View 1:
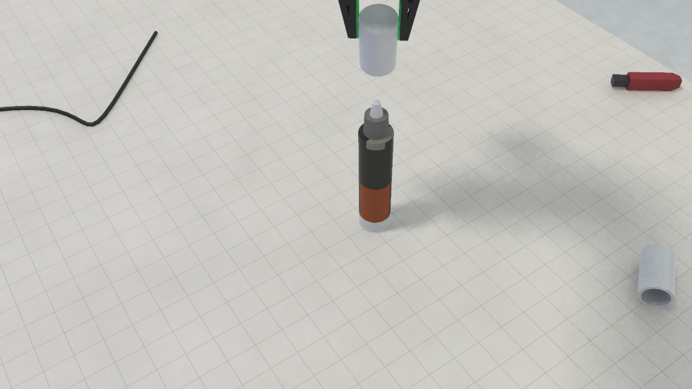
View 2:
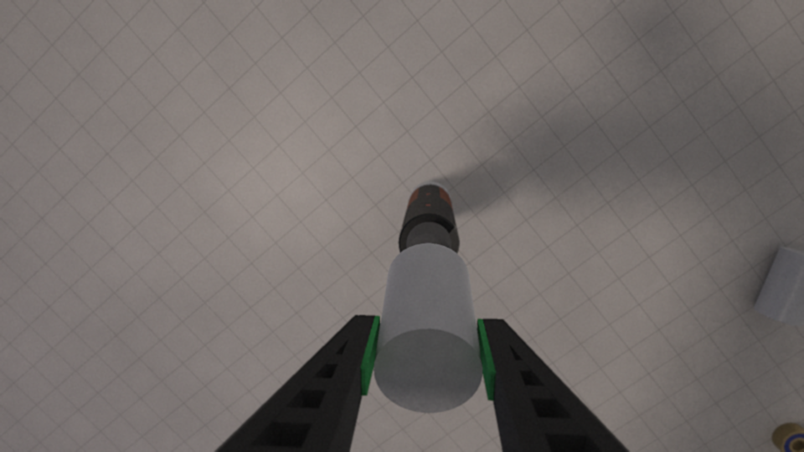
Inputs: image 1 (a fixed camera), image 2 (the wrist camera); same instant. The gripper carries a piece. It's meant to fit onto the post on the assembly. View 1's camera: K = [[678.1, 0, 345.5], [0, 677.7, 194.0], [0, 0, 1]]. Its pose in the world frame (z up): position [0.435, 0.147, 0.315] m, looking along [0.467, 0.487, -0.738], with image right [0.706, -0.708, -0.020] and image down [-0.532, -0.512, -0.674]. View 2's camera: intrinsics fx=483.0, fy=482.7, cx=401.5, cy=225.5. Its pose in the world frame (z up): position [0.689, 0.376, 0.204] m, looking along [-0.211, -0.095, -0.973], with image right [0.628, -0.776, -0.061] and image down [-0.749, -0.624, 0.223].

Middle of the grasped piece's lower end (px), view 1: [377, 62]
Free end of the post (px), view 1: [376, 102]
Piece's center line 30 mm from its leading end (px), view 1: [378, 23]
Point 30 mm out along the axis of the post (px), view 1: [377, 59]
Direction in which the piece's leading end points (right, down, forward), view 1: [0.03, 0.50, 0.86]
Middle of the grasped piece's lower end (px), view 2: [428, 278]
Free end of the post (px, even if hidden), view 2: [428, 262]
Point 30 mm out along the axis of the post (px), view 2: [427, 299]
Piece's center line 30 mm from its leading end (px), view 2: [427, 360]
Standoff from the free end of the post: 25.1 mm
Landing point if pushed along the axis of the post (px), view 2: [428, 251]
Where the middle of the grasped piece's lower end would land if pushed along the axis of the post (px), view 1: [377, 98]

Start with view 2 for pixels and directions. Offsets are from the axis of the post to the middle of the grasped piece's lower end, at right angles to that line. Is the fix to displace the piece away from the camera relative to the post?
Yes

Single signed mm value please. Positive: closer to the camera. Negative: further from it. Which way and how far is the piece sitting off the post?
3.6

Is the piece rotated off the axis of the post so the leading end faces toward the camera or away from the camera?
Toward

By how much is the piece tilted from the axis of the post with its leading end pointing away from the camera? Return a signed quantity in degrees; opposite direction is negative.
-12
